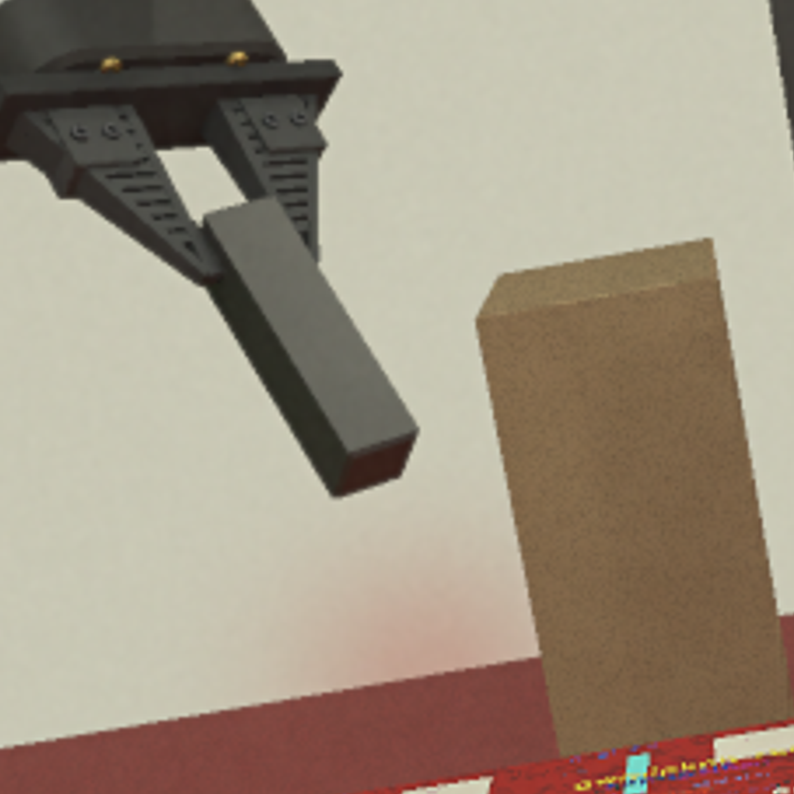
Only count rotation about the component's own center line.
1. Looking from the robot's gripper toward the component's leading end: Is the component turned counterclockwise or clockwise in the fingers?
clockwise
